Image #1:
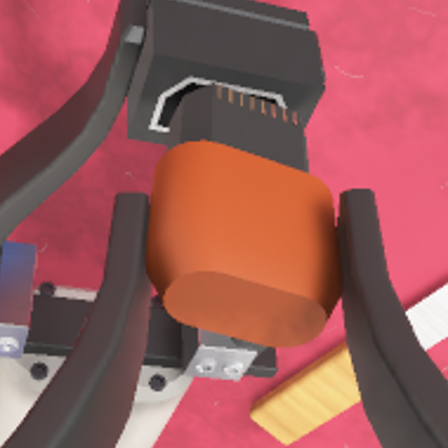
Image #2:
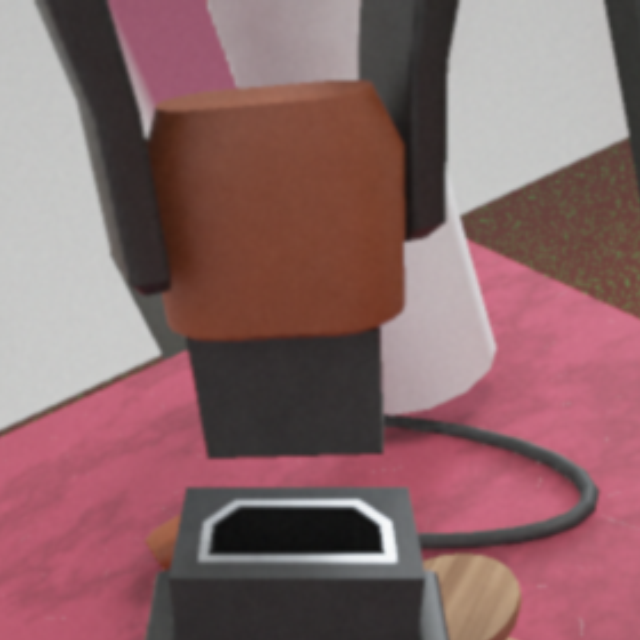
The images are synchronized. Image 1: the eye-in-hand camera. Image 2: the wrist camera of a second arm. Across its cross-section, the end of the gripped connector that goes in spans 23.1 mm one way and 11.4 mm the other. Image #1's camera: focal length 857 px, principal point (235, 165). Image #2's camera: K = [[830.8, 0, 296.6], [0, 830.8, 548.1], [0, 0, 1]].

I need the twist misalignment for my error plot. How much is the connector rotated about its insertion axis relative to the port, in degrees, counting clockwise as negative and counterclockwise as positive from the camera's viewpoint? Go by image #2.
-6°
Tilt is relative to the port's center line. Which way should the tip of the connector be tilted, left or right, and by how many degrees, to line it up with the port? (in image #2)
Left, 5 degrees
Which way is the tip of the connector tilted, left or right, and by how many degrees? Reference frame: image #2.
Right, 5 degrees
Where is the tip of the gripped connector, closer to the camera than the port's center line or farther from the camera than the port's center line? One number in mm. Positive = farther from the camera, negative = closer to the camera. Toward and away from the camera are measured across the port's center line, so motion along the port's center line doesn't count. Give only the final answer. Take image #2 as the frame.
7.4
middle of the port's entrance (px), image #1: (224, 113)
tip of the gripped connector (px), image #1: (243, 121)
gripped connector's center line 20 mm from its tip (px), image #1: (244, 202)
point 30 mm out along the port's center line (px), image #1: (238, 236)
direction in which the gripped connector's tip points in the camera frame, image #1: [0.00, -0.67, 0.74]
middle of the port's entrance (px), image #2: (297, 529)
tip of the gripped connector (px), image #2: (298, 436)
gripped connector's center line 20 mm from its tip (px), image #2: (283, 291)
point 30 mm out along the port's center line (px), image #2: (297, 317)
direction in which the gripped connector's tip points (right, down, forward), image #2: [0.09, 0.80, 0.59]
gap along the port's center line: 10.2 mm
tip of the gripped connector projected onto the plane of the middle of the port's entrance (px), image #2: (298, 498)
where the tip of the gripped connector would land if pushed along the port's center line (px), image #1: (238, 84)
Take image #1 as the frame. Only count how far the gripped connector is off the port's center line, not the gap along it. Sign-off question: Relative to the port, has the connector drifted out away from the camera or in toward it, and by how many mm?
In toward the camera, 6.7 mm
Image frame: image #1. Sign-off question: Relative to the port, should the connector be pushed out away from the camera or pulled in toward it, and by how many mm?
Out away from the camera, 6.7 mm
